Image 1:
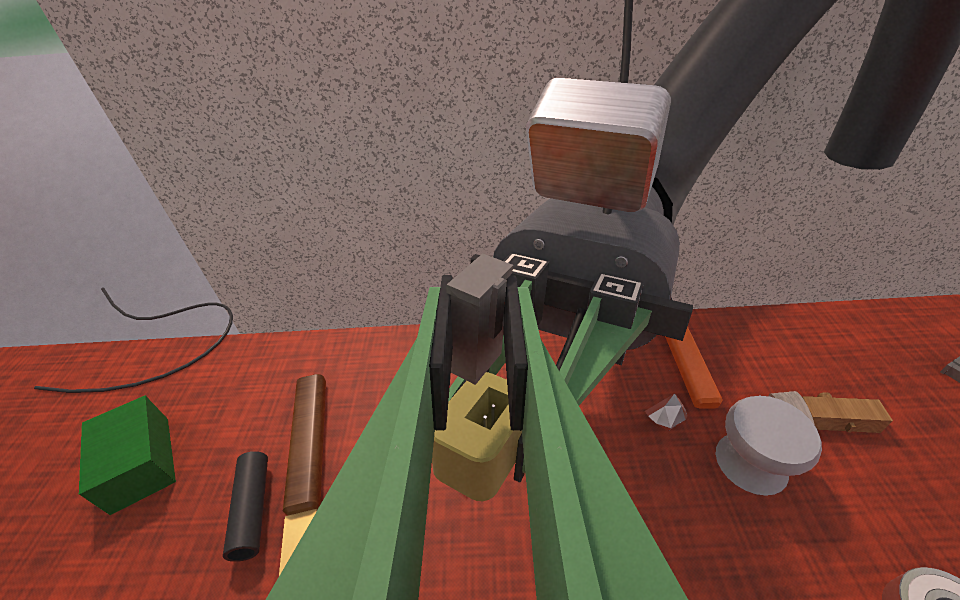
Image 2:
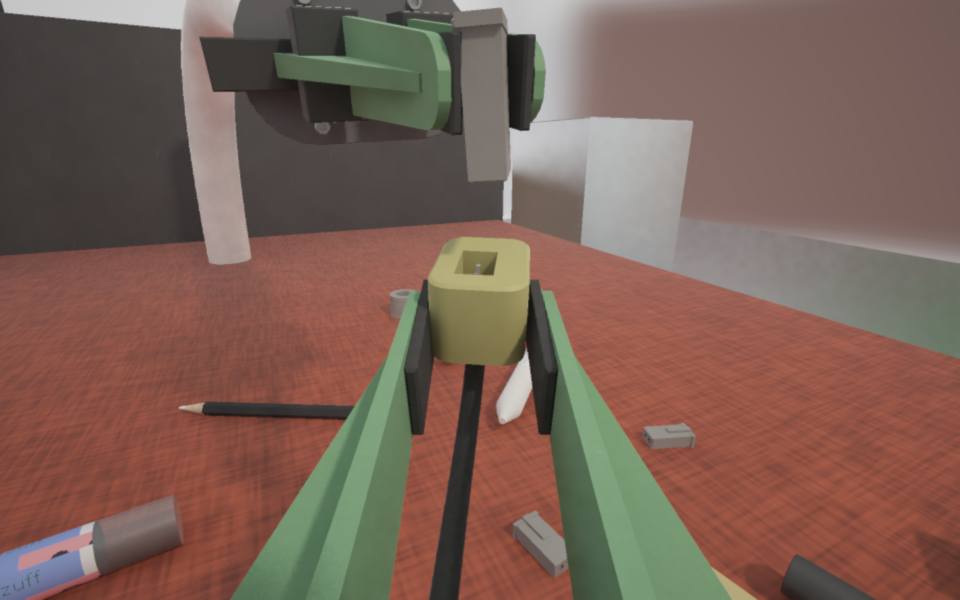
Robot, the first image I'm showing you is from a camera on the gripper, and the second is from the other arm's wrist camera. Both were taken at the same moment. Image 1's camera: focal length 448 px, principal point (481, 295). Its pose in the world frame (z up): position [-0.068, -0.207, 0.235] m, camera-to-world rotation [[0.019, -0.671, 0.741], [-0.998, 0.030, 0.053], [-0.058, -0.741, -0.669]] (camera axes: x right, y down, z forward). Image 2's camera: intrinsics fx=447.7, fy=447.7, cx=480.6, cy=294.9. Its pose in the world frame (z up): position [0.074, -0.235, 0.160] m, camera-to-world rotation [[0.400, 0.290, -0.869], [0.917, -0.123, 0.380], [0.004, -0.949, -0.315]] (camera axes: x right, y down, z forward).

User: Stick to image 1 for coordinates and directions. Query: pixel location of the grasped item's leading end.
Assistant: (476, 363)

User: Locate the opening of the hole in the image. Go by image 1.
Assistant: (489, 407)

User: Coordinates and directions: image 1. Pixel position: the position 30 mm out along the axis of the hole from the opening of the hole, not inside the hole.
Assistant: (490, 310)

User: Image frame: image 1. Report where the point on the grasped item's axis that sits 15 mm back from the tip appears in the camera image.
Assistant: (478, 313)

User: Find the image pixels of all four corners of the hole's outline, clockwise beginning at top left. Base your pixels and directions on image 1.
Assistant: (488, 386), (513, 397), (490, 430), (464, 417)

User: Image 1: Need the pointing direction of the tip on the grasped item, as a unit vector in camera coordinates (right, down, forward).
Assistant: [-0.04, 0.78, 0.62]

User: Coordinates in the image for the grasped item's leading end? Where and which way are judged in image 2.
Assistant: (491, 176)

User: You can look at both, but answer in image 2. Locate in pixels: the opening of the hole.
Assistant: (477, 262)

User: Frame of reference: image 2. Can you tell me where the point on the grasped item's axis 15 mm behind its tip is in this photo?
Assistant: (486, 85)

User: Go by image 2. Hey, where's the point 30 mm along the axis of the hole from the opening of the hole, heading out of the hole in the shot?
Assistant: (478, 92)

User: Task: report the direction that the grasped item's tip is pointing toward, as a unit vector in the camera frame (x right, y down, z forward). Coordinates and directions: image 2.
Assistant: [0.06, 0.91, 0.41]

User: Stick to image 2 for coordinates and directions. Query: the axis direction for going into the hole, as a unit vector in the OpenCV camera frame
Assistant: [-0.01, 0.89, 0.45]

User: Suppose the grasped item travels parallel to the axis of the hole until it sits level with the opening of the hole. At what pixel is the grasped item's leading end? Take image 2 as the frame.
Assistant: (489, 257)

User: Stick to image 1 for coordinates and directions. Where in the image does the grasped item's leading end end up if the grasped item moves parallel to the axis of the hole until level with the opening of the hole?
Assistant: (476, 410)

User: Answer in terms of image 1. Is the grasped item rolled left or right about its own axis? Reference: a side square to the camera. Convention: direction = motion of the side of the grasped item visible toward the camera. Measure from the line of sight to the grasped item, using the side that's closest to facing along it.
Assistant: Left

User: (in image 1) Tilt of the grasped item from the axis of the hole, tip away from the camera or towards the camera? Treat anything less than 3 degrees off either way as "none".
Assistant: Away

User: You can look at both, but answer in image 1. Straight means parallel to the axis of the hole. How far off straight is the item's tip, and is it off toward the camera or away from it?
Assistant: 4.1°, away from the camera

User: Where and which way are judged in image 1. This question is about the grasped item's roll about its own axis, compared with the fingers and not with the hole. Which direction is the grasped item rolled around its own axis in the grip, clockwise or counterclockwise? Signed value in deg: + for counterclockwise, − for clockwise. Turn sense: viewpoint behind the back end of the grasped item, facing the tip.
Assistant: -31.6

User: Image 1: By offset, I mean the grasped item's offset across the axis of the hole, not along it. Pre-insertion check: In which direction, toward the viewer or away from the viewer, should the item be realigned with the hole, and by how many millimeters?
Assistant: Away from the viewer, 1.1 mm

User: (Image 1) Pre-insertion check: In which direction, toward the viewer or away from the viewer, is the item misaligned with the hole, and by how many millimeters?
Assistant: Toward the viewer, 1.1 mm

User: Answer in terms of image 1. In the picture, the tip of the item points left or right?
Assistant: left

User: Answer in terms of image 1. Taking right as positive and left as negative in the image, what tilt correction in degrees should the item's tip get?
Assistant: 2.8°

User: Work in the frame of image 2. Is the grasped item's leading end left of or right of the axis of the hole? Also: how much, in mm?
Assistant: Right, 2.4 mm

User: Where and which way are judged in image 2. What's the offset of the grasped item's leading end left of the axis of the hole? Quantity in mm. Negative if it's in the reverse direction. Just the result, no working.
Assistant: -2.4
